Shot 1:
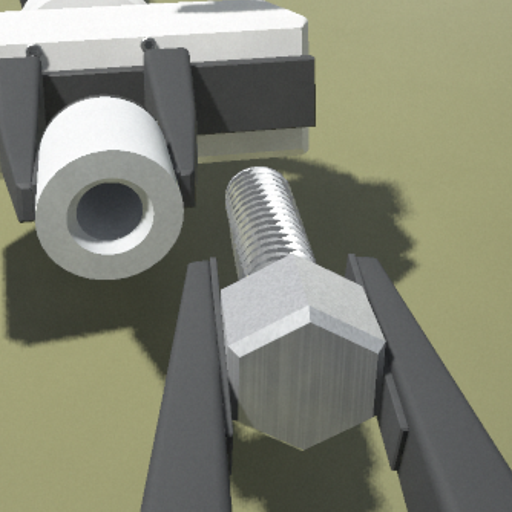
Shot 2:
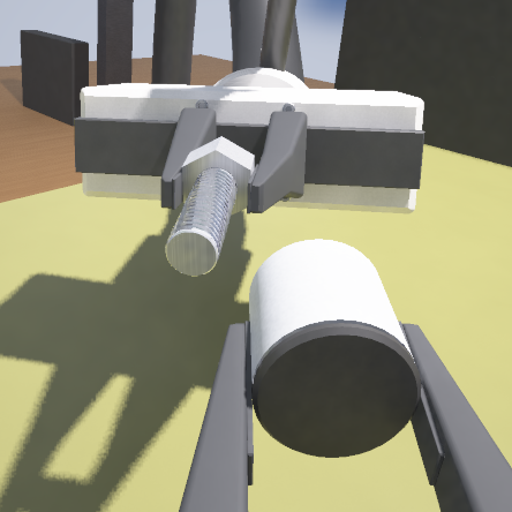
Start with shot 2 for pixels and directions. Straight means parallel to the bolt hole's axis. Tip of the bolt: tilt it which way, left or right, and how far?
7.0° to the right

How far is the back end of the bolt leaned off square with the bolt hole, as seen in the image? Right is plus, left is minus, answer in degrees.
7.0°

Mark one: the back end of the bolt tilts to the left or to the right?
right

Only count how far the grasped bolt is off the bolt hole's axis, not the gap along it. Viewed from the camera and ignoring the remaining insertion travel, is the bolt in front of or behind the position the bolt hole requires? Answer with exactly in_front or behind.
in_front

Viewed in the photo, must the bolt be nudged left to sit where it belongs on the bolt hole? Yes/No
No

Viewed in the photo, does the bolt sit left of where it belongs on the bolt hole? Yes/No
Yes
